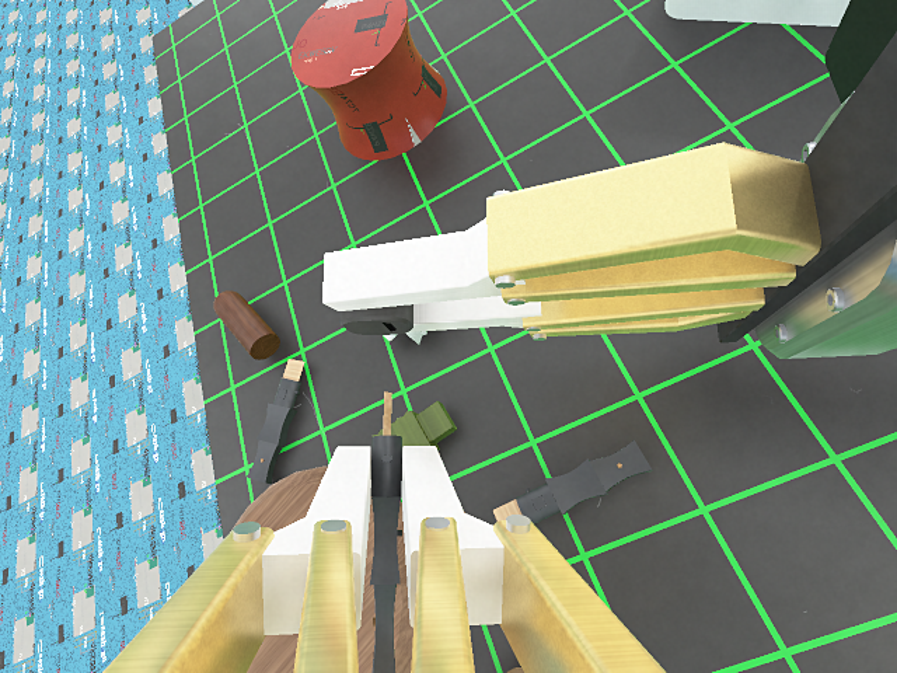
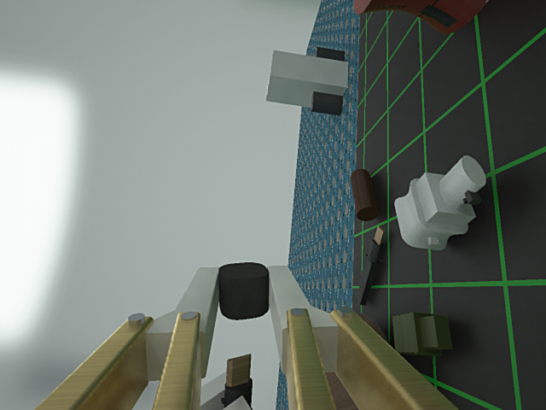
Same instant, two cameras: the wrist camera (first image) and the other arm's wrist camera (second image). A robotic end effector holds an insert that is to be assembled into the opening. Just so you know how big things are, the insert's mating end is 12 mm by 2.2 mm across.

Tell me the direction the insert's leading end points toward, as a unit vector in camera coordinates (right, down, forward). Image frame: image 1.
[-0.01, -0.96, 0.27]
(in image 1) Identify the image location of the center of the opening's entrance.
(390, 326)
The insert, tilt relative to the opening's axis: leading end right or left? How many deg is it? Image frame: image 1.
0 degrees
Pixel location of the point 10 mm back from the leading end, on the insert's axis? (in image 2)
(239, 378)
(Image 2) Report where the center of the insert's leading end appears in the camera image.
(240, 357)
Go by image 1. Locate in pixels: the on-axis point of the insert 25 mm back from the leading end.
(386, 483)
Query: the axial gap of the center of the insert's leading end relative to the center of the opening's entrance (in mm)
20.9
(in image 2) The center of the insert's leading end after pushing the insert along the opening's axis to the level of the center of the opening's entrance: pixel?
(239, 313)
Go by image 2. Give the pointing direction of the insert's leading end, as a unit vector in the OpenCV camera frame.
[0.06, -0.99, -0.10]
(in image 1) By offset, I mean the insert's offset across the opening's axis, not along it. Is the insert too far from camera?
No
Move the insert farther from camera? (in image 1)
Yes
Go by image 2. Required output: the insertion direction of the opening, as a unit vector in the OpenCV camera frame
[0.00, -0.99, -0.12]
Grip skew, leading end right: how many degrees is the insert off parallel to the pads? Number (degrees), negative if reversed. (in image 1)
0
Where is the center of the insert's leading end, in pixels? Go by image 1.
(387, 394)
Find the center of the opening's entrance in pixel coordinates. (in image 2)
(243, 313)
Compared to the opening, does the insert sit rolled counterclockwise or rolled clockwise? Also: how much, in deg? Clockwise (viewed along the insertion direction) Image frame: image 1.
13 degrees clockwise
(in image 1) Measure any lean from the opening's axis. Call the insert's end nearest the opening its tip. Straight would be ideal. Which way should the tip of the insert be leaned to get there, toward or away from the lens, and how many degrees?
Toward the lens, 4°
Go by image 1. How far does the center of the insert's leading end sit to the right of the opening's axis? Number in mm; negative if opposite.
-0.6
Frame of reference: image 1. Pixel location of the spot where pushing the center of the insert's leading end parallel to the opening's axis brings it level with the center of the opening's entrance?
(388, 325)
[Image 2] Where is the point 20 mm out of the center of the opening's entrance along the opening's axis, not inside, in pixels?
(243, 355)
